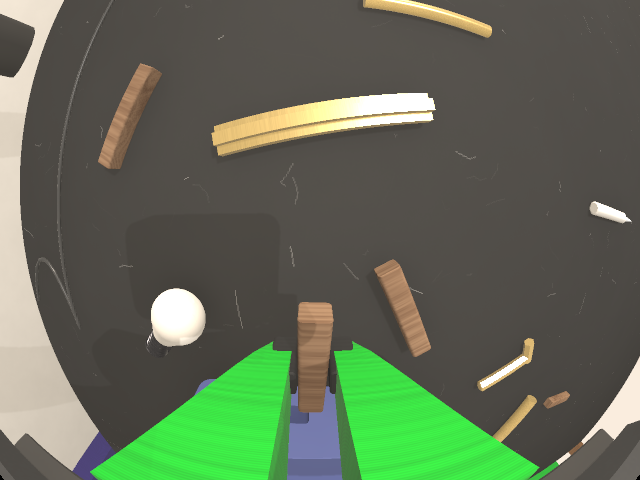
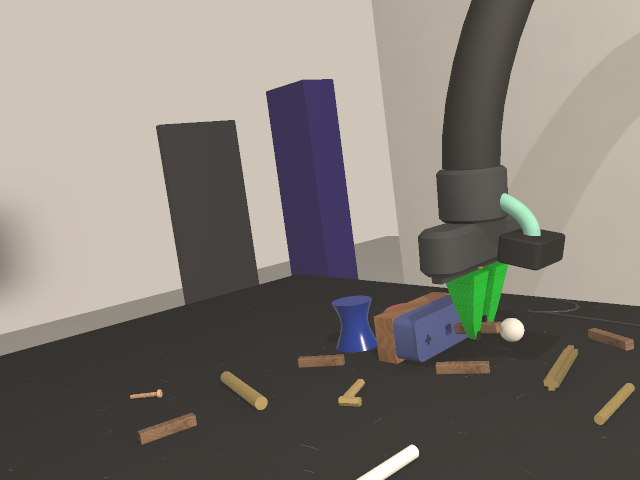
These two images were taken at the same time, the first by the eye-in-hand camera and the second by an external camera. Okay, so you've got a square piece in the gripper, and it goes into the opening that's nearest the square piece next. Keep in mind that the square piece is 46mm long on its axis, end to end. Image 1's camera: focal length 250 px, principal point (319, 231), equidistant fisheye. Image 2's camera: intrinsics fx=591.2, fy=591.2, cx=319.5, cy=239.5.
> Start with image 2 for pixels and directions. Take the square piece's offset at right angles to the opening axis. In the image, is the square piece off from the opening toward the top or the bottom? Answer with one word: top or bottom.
top
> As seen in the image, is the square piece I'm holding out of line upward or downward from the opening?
upward
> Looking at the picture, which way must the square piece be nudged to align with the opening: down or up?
Down
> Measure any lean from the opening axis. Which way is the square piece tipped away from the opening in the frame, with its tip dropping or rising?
dropping
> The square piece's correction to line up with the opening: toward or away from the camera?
Away
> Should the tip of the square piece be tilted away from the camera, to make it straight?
No
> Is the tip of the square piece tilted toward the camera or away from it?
away
